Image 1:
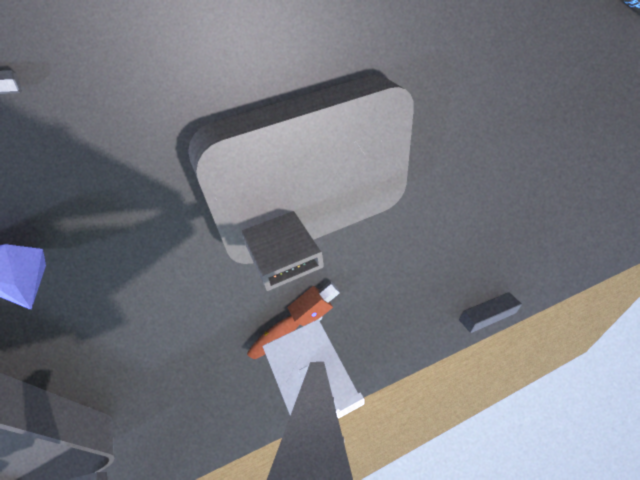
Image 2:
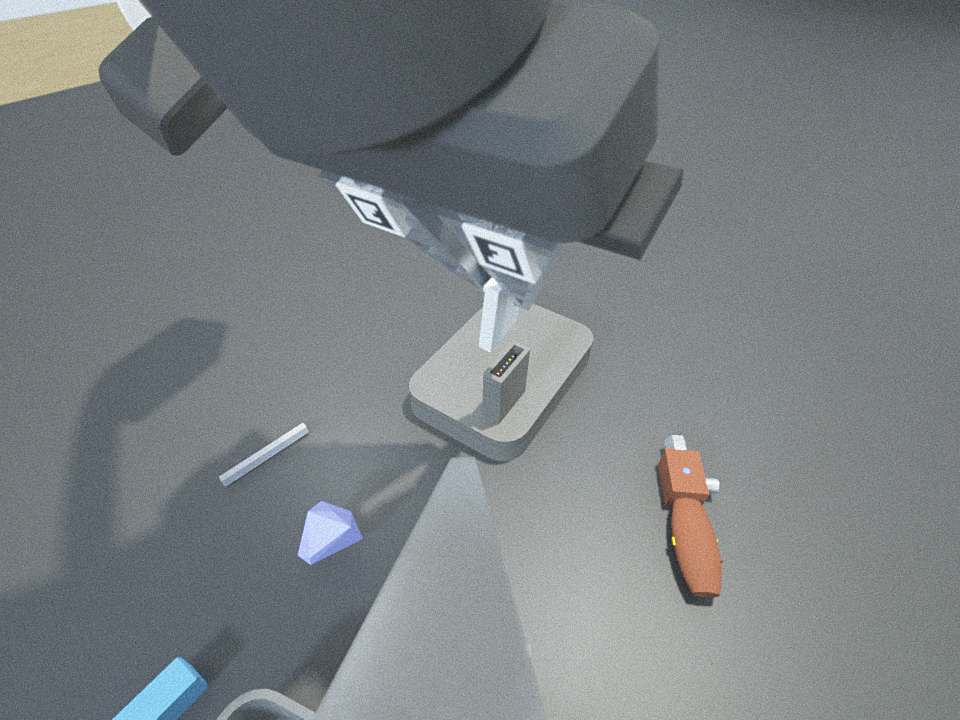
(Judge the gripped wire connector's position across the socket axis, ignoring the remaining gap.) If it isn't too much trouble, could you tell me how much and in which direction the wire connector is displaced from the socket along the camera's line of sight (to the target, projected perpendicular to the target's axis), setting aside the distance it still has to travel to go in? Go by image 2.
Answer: 10 mm toward the camera
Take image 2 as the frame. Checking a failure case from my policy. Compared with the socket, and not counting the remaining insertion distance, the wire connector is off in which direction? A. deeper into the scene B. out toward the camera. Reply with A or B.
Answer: B
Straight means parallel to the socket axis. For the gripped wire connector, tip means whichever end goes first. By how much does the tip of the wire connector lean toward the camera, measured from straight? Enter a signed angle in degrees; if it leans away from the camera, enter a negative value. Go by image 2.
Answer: -2°
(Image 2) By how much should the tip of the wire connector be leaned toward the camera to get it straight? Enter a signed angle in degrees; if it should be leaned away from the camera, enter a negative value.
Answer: 2°
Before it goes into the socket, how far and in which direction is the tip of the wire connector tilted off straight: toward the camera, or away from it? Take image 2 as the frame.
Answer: 2° away from the camera
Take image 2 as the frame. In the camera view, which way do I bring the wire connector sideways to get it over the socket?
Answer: To the right
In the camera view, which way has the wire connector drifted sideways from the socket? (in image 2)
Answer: To the left
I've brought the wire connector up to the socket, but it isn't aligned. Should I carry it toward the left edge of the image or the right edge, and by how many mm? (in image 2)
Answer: The right edge, 5 mm
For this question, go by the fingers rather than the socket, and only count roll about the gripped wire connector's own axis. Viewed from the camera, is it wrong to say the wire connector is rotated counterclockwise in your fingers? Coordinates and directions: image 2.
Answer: No
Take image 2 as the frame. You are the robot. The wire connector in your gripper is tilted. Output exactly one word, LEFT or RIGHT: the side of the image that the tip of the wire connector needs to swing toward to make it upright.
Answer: RIGHT
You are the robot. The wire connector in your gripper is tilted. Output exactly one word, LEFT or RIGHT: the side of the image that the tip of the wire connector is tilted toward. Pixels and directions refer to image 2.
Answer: LEFT
